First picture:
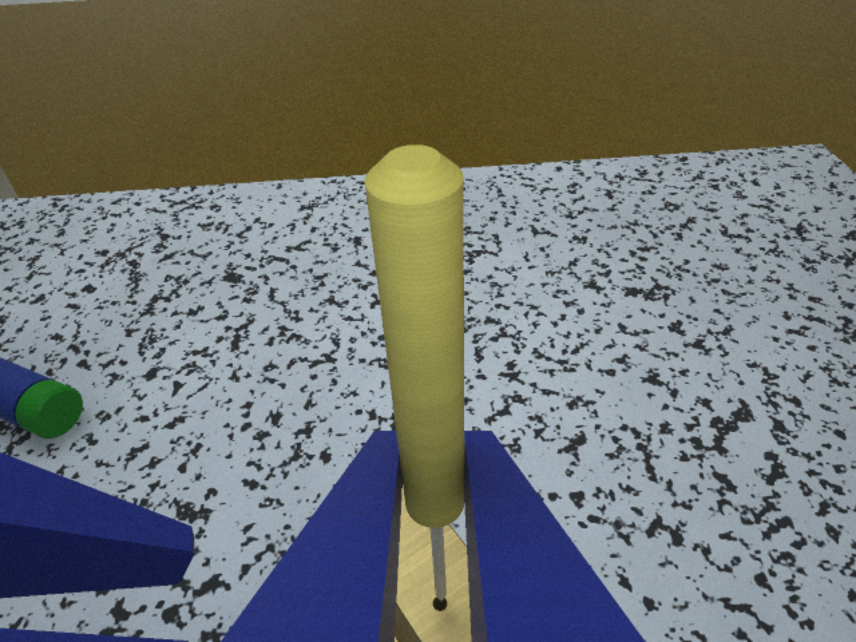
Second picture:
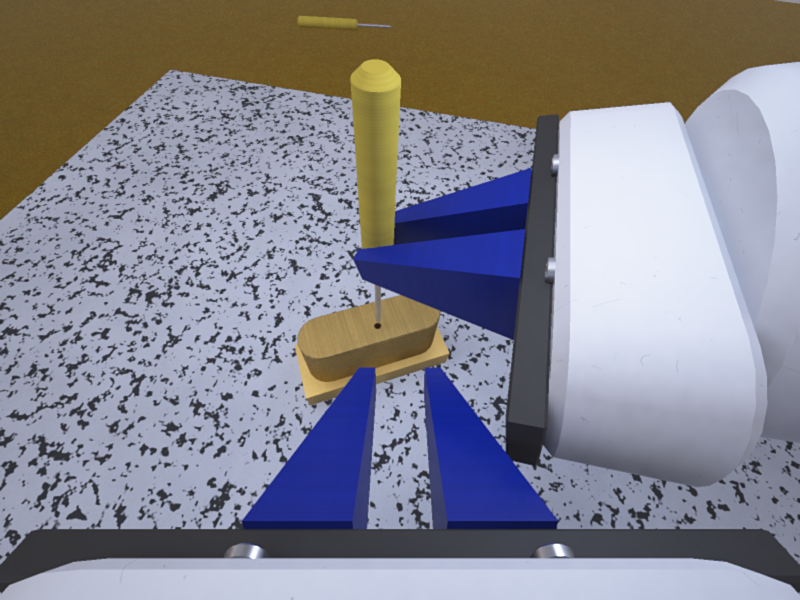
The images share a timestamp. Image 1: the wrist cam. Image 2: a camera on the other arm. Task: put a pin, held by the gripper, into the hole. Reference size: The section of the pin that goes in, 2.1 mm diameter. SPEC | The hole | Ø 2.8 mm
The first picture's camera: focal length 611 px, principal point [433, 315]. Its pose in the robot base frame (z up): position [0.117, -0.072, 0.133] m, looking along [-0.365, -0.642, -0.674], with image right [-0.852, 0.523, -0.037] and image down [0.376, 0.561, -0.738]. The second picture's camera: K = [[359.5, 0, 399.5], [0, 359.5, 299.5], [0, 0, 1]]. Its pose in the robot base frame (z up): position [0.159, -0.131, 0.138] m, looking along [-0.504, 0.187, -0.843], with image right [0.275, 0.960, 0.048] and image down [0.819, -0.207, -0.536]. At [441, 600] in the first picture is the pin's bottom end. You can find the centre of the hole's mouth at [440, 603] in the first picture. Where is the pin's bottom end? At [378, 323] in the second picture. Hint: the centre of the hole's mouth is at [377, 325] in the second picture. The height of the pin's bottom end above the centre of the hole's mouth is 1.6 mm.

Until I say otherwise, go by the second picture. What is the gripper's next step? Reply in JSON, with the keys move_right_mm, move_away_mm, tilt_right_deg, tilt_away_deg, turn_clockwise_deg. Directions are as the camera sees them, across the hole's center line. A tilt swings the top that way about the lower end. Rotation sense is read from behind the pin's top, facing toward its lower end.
{"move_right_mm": -0.2, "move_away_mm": -0.3, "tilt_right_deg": 0, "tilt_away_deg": 0, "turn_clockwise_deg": 0}
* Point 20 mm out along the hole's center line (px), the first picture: [436, 553]
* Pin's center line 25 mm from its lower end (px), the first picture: [437, 534]
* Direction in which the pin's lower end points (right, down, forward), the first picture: [0.04, 0.74, 0.67]
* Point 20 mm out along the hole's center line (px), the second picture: [377, 298]
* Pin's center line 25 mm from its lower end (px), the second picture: [377, 286]
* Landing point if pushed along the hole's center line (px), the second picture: [378, 325]
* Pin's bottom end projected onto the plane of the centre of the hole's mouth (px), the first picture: [441, 604]
